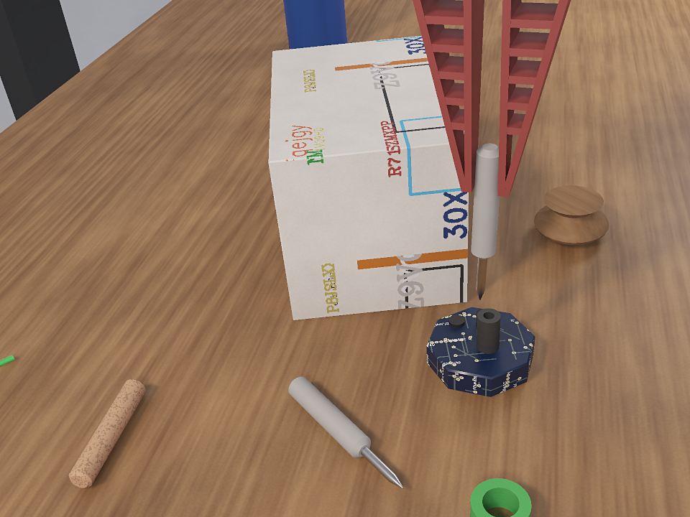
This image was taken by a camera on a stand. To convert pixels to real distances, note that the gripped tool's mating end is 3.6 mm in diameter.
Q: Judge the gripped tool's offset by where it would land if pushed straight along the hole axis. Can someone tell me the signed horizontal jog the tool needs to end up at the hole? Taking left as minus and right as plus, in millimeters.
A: +4 mm
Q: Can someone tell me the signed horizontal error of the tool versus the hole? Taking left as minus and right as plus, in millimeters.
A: -4 mm
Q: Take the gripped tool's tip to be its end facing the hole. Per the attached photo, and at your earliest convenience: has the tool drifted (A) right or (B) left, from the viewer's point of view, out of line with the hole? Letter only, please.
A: B
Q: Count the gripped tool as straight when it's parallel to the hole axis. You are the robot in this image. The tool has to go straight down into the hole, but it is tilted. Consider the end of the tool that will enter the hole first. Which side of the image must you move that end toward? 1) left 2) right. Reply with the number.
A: 2
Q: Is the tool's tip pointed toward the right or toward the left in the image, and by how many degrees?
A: Toward the left, 2°
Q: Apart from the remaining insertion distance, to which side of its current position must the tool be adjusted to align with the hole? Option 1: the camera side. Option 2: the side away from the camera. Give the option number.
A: 1
